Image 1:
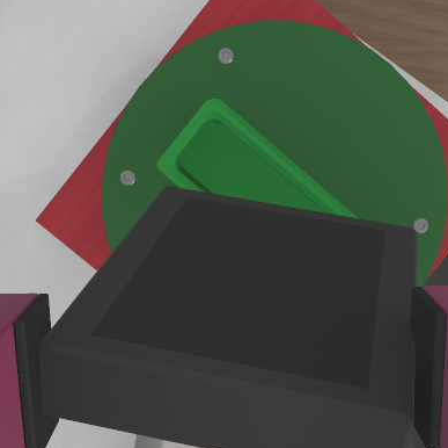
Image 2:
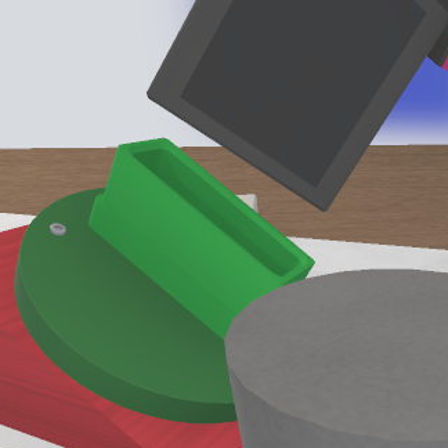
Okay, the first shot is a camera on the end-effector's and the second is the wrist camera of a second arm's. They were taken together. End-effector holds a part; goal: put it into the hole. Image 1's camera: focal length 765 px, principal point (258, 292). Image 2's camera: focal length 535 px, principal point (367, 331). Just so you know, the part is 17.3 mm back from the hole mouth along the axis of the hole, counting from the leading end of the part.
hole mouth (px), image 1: (283, 217)
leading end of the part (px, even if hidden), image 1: (284, 234)
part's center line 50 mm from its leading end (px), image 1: (240, 351)
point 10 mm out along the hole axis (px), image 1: (284, 220)
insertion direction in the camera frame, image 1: [0.00, -0.17, 0.99]
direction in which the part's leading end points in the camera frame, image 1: [0.19, -0.48, 0.86]
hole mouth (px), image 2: (220, 206)
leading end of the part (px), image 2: (241, 157)
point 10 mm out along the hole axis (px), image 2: (232, 180)
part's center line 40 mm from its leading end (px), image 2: (312, 37)
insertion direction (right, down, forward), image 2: [-0.51, 0.65, 0.56]
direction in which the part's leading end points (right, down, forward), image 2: [-0.56, 0.80, 0.20]
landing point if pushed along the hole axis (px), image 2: (221, 201)
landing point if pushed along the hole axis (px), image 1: (282, 228)
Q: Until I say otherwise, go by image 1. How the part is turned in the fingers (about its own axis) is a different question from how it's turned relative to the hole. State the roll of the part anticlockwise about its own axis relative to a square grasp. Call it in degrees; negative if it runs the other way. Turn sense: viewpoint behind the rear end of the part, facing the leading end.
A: -6
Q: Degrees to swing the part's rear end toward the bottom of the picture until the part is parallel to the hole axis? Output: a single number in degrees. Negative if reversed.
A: -19
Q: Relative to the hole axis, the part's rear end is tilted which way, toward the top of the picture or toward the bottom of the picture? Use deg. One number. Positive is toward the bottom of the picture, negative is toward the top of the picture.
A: 19
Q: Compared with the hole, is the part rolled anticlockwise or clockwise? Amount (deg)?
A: anticlockwise, 32°
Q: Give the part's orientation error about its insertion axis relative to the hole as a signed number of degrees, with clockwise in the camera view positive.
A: -32°
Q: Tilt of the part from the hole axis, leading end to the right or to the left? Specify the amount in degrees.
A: right, 11°
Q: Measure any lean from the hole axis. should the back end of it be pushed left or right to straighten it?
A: right
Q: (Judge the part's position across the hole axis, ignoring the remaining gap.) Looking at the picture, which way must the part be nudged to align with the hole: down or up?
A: Up
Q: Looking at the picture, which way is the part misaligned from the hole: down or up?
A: Down
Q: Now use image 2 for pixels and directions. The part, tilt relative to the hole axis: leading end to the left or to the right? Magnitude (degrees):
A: left, 6°
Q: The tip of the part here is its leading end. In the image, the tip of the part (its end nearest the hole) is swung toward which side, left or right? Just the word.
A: left
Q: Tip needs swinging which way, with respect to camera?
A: Away from the camera.
